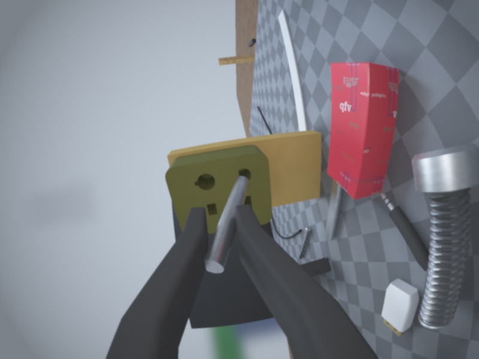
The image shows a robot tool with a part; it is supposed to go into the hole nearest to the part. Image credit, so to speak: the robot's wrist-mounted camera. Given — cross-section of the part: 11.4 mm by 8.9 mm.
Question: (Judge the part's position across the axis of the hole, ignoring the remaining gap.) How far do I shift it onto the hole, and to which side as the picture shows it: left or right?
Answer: 3 mm to the right

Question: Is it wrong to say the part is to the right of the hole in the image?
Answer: Yes

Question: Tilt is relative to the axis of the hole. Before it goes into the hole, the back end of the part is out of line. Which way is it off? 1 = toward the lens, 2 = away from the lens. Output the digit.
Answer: 2

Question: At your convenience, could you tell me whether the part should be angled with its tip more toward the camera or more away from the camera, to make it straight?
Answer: Away

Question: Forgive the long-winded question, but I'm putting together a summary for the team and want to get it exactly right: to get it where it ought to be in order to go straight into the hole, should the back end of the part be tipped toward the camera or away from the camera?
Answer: Toward

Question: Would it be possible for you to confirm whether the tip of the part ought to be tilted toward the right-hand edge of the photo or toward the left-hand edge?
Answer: It ought to be tilted toward the left-hand edge.

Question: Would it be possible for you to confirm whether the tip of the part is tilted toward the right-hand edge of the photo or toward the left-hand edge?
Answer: It is tilted toward the right-hand edge.

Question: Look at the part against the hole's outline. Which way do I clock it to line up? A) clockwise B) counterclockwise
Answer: B

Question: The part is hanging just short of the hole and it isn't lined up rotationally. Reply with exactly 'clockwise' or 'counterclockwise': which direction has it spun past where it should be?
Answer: clockwise
